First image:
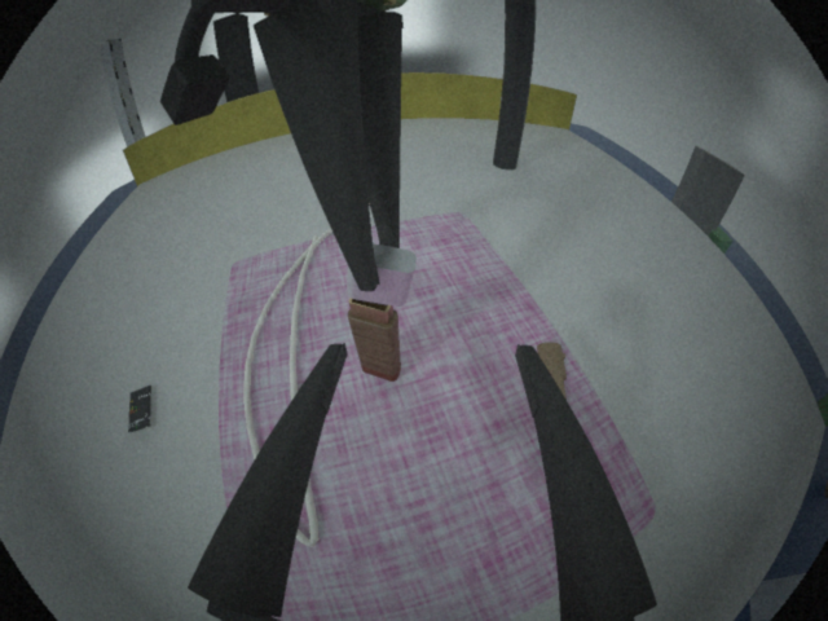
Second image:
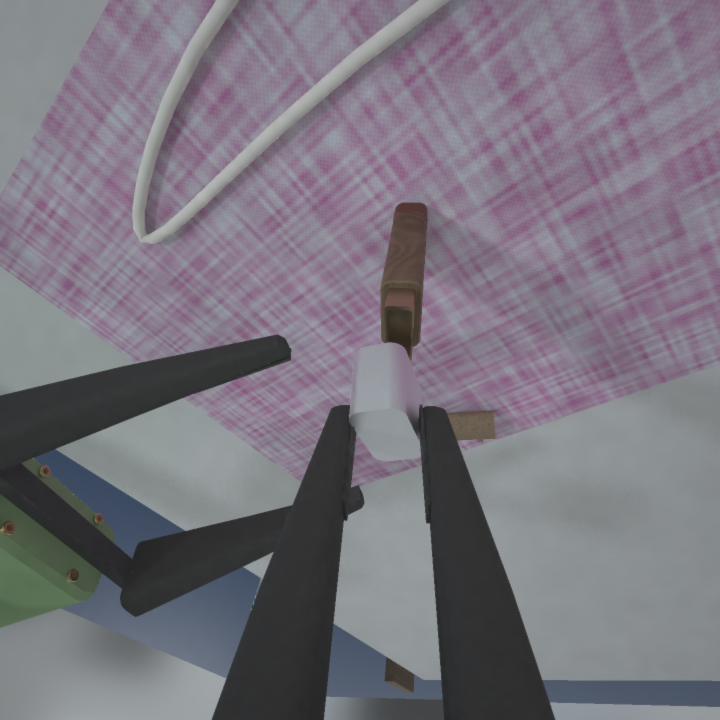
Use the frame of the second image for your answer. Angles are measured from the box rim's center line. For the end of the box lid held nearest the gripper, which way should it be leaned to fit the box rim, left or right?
left
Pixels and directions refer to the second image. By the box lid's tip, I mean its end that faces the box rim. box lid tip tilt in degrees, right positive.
-5
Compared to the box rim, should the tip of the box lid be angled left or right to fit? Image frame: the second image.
Right.
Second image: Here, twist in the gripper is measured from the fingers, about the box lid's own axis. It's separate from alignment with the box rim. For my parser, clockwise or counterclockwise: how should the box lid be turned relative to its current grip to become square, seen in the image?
clockwise
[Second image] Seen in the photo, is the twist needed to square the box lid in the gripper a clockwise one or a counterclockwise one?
It's a clockwise twist.
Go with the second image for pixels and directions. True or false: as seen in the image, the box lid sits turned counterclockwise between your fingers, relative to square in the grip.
True
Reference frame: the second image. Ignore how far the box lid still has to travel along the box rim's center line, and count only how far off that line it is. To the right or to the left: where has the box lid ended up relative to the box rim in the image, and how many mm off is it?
To the left, 1.6 mm
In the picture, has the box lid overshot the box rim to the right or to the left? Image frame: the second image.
It has overshot to the left.
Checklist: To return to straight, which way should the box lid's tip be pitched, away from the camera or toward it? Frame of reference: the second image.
The tip should be pitched 10° away from the camera.
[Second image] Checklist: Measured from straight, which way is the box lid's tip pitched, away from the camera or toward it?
The tip is pitched 10° toward the camera.
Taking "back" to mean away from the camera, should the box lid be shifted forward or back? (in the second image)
forward
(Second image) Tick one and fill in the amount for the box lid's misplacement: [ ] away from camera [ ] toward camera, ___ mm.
Away from camera, 6.3 mm
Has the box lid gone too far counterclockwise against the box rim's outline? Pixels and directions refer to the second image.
Yes
